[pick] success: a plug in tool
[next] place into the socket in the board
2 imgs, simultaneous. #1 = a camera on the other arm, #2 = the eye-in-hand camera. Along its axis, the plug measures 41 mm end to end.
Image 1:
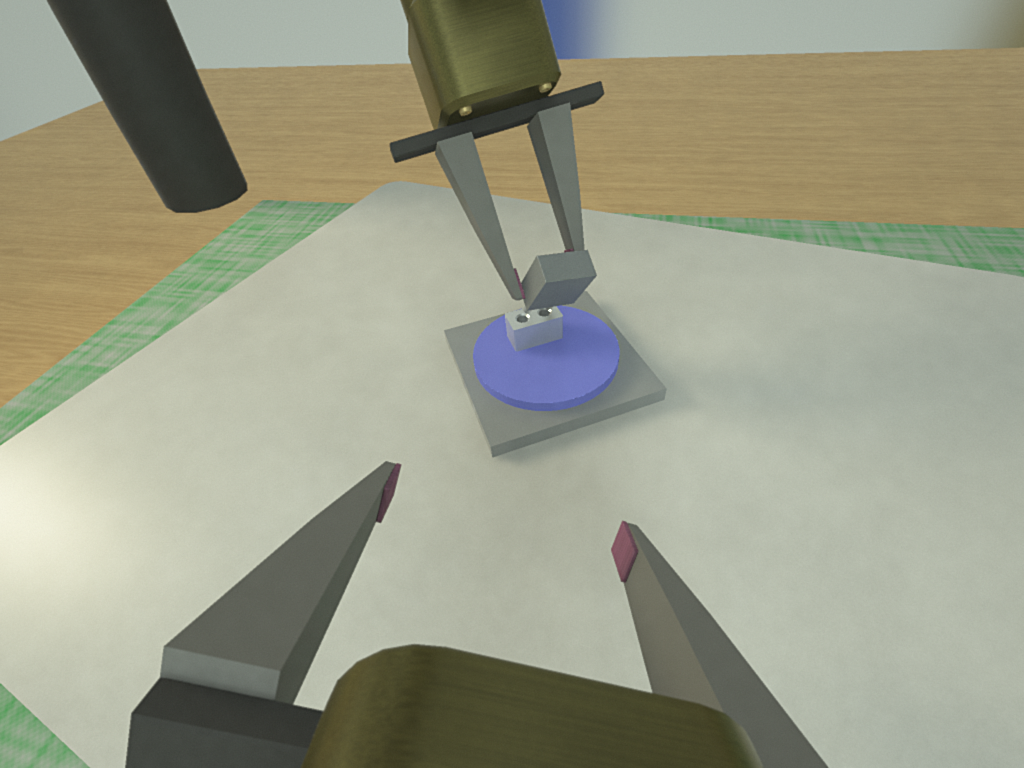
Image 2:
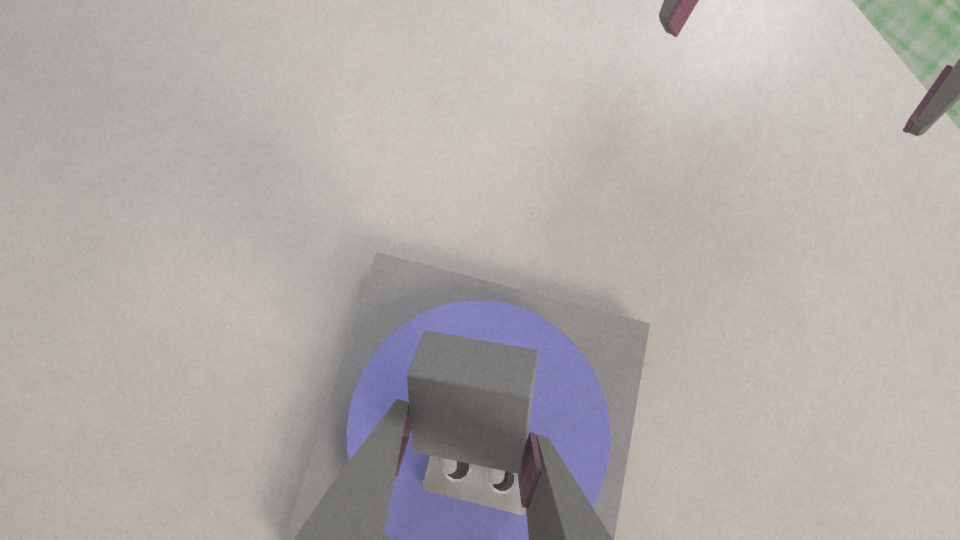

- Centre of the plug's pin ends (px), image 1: [537, 307]
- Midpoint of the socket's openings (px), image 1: [533, 314]
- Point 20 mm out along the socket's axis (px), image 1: [531, 282]
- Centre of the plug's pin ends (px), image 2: [471, 470]
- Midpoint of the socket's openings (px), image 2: [480, 472]
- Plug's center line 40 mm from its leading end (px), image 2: [474, 365]
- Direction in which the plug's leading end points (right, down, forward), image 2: [-0.03, 0.76, 0.65]
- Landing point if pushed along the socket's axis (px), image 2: [470, 470]
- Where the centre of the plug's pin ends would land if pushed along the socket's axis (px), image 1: [538, 313]

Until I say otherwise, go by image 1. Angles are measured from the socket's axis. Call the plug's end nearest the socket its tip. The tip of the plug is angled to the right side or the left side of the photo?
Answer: It is angled to the left side.

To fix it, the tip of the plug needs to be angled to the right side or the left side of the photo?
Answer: It needs to be angled to the right side.

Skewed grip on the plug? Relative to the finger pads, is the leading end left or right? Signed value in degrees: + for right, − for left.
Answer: -14

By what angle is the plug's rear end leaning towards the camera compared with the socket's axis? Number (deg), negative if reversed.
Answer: 27

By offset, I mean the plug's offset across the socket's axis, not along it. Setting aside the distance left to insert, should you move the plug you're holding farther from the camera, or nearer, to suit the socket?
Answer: Nearer

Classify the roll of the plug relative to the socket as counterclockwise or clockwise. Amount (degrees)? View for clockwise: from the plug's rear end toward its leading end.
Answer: 0 degrees

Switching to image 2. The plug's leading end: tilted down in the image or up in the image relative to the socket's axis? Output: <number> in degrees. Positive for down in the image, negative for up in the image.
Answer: 33

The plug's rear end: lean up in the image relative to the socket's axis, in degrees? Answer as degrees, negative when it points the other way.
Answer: 33
